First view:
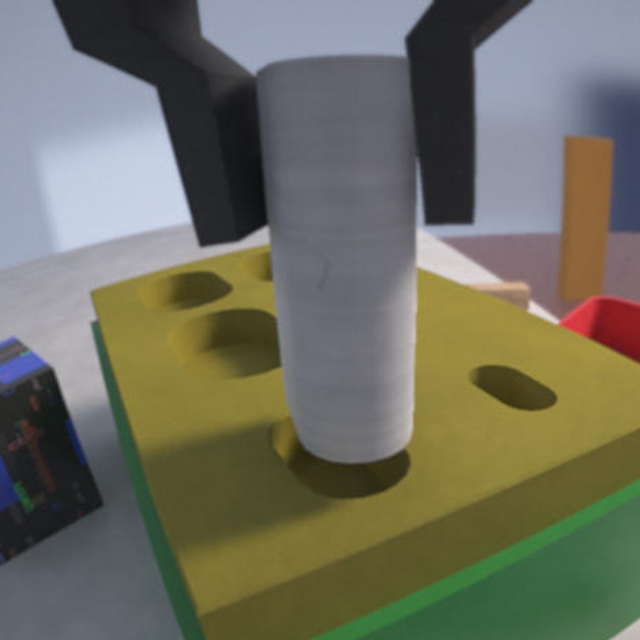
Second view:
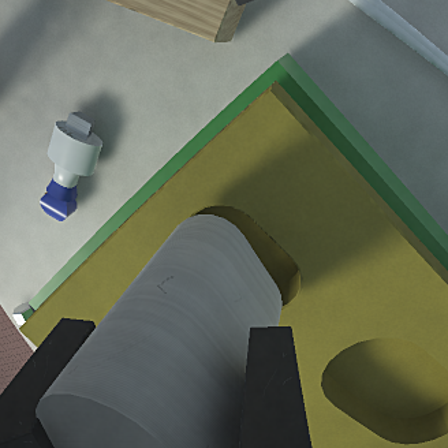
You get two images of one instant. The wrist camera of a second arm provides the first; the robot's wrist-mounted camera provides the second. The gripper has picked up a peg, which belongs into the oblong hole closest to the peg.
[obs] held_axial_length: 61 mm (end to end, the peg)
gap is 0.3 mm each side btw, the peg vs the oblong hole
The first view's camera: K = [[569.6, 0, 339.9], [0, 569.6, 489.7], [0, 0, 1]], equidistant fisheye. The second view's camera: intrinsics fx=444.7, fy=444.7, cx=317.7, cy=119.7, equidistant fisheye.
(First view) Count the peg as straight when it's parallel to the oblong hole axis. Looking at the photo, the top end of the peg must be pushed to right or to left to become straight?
left

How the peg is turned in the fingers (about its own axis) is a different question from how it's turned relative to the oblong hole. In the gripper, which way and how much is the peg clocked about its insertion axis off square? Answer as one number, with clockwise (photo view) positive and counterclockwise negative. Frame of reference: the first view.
-27°

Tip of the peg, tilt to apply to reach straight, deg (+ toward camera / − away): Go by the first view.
2°

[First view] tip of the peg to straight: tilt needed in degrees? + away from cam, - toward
-2°

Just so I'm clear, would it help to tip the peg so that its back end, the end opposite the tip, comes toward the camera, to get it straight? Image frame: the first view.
No

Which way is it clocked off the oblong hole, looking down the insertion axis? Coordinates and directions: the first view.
Clockwise

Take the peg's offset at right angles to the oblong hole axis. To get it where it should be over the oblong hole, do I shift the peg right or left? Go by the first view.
left

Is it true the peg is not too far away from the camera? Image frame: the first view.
Yes

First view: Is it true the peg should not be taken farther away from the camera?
No

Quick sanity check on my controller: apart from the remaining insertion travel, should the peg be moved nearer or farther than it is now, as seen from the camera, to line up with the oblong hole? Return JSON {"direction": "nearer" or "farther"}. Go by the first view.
{"direction": "farther"}
